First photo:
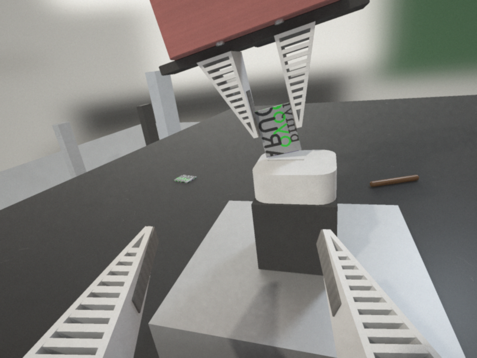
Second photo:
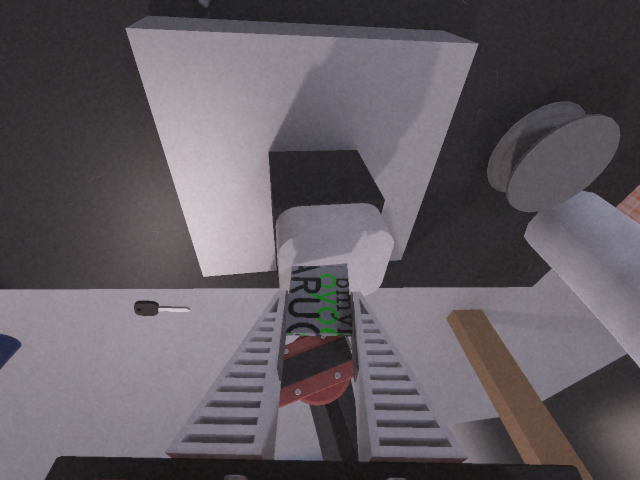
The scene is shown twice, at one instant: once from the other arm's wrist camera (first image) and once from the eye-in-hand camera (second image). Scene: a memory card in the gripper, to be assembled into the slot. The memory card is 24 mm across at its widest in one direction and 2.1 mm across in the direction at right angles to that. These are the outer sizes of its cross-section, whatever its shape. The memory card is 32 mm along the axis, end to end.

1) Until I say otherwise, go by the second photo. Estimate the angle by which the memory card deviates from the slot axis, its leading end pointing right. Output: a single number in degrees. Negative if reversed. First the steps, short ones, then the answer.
Leading end at (319,267)
30 mm back along its center line: (318,329)
If it were straight, that would be at (333,329)
The difference has a component of 14.5 px left
At about 2.78 px/mm, that's 14.5 / 2.78 = 5.2 mm
Its tail end leans asin(5.2 / 30) = 10° that way, so its leading end points right
So: 10

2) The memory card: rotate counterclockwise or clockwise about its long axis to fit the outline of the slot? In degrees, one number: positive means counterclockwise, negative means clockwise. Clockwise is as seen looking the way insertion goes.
-3

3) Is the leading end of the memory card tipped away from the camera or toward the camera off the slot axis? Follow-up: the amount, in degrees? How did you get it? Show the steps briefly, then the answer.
Leading end at (319,267)
30 mm back along its center line: (318,329)
If it were straight, that would be at (333,329)
The difference has a component of 1.8 px toward the camera
At about 1.42 px/mm, that's 1.8 / 1.42 = 1.3 mm
Its tail end leans asin(1.3 / 30) = 2° that way, so its leading end points away from the camera
So: away, 2 degrees

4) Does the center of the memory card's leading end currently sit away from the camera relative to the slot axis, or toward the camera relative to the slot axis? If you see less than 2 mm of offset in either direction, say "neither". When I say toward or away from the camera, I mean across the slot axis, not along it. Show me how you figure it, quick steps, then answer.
The second photo: leading end at (319,267), slot at (321,267)
The first photo: leading end at (283,153), slot at (285,160)
Let g be the gap along the axis, d the offset away from the second photo's camera, and s the offset to the right in the second photo
s ≈ -0.8 mm
In the second photo it looks -0.1 mm out along the axis: 0.76 g + 0.65 d = -0.1
In the first photo it looks 4.4 mm out along the axis: 0.94 g - 0.33 d + 0.02 s = 4.4
Solving: g = 3.3 mm, d = -4.0 mm
So: toward
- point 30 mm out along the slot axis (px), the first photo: (283,115)
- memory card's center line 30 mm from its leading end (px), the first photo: (272,110)
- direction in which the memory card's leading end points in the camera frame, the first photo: [0.28, 0.91, 0.31]
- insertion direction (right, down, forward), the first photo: [0.12, 0.92, 0.38]
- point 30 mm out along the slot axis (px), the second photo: (334,326)
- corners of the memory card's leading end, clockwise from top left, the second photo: (291,265), (347,266), (347,269), (292,268)
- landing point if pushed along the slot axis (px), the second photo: (318,261)
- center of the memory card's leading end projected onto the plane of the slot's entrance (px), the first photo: (284,158)
